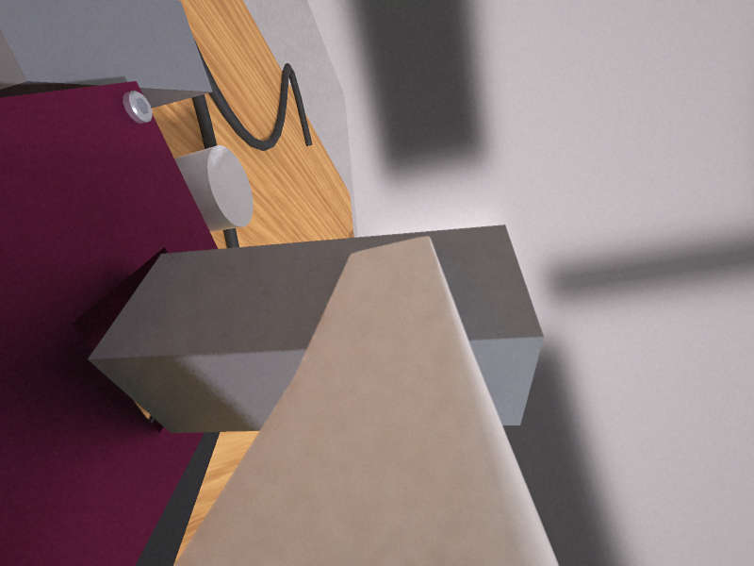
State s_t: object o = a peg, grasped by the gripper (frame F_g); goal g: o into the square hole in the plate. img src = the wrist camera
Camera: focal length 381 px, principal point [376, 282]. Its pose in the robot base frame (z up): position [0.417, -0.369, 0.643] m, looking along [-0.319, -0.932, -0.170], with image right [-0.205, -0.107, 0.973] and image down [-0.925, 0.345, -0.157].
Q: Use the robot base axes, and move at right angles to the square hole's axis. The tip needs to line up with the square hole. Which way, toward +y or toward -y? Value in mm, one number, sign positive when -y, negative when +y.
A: 4

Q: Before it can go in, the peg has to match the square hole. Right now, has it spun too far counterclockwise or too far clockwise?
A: counterclockwise

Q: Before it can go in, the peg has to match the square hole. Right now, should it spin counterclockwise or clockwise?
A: clockwise

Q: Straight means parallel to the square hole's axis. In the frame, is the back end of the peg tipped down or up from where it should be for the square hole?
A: down

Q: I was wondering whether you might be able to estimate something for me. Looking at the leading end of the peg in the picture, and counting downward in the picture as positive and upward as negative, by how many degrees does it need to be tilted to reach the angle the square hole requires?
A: +5°

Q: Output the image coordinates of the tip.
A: [166, 342]

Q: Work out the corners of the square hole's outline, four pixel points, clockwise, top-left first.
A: [72, 323], [164, 246], [218, 341], [159, 433]

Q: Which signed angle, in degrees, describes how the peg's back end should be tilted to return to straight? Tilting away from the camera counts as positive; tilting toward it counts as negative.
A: -3°

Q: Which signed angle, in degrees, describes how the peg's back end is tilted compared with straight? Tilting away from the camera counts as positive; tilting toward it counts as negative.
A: +3°

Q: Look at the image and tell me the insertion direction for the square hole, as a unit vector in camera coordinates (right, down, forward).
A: [-0.97, 0.16, 0.17]

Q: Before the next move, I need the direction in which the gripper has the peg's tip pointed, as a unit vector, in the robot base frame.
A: [0.10, 0.02, -0.99]

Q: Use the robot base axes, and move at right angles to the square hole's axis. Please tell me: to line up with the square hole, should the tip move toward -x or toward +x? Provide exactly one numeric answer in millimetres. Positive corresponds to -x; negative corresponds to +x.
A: -1

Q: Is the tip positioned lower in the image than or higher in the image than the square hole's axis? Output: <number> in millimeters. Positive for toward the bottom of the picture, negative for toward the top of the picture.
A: 2

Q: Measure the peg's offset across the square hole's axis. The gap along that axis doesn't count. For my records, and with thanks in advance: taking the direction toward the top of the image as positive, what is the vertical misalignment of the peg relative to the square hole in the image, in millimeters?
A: -2 mm

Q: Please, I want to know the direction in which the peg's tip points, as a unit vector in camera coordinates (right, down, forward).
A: [-0.99, 0.07, 0.12]

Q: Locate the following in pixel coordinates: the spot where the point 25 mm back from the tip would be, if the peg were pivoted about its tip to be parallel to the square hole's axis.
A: [271, 327]

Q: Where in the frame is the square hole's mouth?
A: [162, 334]

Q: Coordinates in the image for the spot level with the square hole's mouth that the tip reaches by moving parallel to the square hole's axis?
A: [153, 344]

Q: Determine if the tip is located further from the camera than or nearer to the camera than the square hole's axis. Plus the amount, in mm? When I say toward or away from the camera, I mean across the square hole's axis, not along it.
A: 3 mm nearer

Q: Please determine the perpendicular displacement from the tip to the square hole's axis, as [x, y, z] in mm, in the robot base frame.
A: [0.7, -3.5, 0.0]
